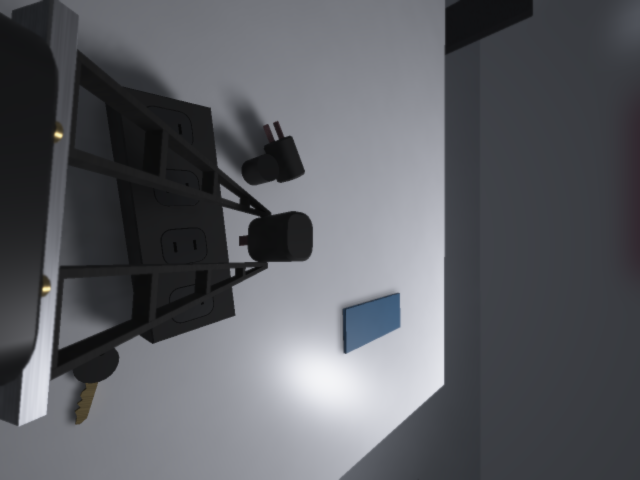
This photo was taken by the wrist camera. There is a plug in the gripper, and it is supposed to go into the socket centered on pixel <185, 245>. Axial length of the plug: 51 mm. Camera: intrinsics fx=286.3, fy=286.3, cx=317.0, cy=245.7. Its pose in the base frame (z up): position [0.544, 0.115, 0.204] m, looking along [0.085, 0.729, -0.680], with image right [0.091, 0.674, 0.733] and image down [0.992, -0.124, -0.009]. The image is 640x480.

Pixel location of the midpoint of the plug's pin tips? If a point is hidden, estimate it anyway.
(248, 241)
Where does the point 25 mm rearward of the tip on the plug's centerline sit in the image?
(271, 239)
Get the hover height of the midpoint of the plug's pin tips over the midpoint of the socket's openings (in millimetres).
26.3
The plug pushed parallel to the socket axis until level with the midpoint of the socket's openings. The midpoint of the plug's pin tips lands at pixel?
(227, 242)
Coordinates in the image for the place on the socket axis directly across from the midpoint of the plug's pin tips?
(203, 245)
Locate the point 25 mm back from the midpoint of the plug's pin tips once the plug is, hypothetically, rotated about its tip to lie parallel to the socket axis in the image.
(271, 241)
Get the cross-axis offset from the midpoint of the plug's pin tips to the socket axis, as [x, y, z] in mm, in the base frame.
[-1.3, -30.5, 0.0]
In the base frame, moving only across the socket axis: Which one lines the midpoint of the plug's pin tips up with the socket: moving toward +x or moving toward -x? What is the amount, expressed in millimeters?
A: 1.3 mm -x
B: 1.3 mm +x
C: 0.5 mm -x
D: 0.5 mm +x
A
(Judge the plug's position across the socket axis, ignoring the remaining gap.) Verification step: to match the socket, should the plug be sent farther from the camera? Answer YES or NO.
NO
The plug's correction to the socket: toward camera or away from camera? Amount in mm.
Toward camera, 30.5 mm.
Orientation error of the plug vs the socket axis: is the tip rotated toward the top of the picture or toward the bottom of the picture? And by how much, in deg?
2 degrees down
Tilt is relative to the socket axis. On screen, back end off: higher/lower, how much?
Higher, 2°
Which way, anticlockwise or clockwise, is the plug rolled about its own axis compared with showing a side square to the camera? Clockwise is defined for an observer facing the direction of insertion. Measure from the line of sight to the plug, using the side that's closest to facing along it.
clockwise
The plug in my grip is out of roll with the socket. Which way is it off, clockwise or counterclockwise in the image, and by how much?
Clockwise, by 10°.
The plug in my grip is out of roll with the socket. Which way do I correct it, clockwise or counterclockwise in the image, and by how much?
Counterclockwise, by 10°.
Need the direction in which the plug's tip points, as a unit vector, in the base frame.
[0.04, 0.00, -1.00]
